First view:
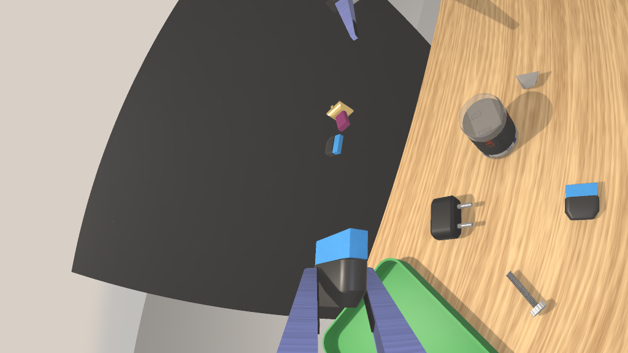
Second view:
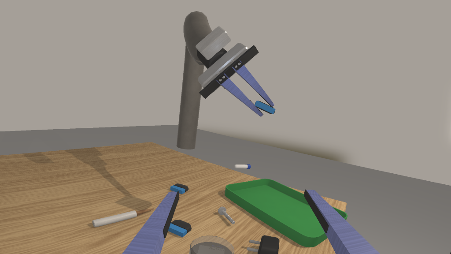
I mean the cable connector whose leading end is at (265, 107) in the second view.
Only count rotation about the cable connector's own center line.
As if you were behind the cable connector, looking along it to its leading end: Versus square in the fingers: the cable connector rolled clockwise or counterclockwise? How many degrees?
Clockwise, 24°
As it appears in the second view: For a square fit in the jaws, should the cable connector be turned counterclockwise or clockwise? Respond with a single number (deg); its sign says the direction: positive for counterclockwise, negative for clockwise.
-24
